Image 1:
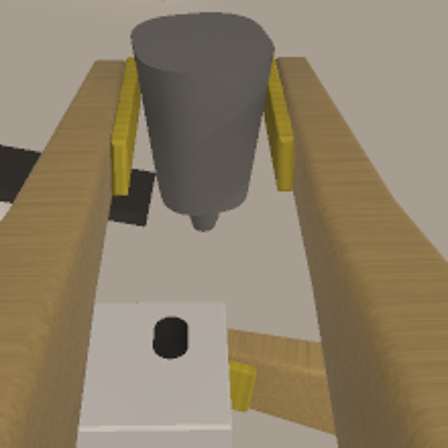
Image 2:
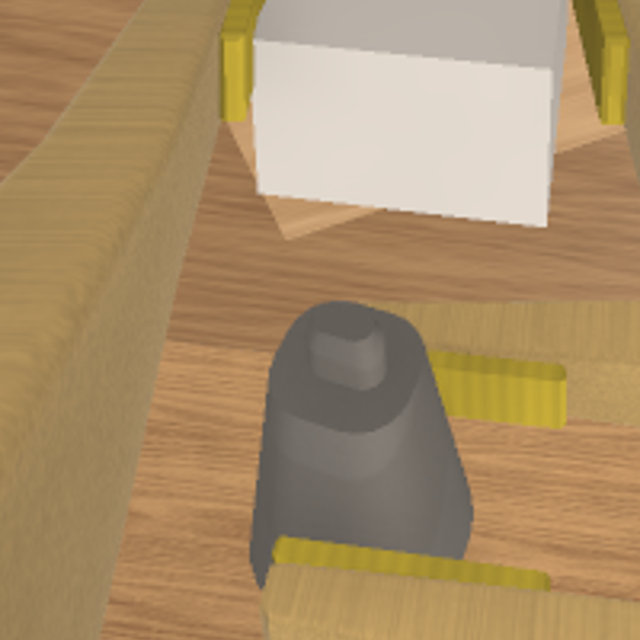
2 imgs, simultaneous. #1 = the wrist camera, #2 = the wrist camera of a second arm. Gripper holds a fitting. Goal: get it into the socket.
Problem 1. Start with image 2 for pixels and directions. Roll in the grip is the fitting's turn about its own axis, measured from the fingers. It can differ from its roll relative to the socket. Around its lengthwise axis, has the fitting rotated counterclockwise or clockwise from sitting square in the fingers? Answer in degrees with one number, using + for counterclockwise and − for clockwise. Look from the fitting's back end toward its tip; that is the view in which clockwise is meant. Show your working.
Across its tip, its midline runs from (314, 312) to (373, 330)
Square in the fingers, that would run from (311, 318) to (374, 325)
So it's rolled about 11° counterclockwise
So: 11
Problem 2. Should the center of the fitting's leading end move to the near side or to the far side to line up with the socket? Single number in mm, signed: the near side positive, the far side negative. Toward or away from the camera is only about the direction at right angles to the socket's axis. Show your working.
Image 2: tip at (343, 321), socket at (372, 135)
Image 1: tip at (202, 219), socket at (171, 337)
Let g be the gap along the axis, d the offset away from image 2's camera, and s the offset to the right in image 2
s ≈ -3.2 mm
In image 2 it looks 15.6 mm out along the axis: 0.74 g - 0.67 d - 0.01 s = 15.6
In image 1 it looks 4.2 mm across the axis (right is positive): -0.97 d - 0.26 s = 4.2
Solving: g = 17.9 mm, d = -3.5 mm
So: -3.5
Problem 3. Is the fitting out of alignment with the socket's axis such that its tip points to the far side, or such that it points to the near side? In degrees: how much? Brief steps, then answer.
Tip at (343, 321)
20 mm back along its center line: (357, 469)
If it were straight, that would be at (349, 475)
The difference has a component of 4.7 px to the far side
At about 10.04 px/mm, that's 4.7 / 10.04 = 0.5 mm
Its back end leans asin(0.5 / 20) = 1° that way, so its tip points to the near side
So: 1° to the near side
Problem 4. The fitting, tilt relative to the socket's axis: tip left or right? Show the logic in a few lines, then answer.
Tip at (343, 321)
20 mm back along its center line: (357, 469)
If it were straight, that would be at (349, 475)
The difference has a component of 8.0 px right
At about 10.42 px/mm, that's 8.0 / 10.42 = 0.8 mm
Its back end leans asin(0.8 / 20) = 2° that way, so its tip points left
So: Left
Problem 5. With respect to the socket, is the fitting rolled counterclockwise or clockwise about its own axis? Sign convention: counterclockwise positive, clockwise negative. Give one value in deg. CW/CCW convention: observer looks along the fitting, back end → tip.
11
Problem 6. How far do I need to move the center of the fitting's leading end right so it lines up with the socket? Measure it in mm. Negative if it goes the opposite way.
3.2
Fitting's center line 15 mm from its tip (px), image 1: (201, 126)
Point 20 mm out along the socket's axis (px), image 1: (173, 214)
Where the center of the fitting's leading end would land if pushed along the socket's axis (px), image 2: (337, 167)
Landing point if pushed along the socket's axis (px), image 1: (198, 326)
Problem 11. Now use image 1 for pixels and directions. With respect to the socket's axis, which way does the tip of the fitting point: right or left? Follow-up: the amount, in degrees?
2° right
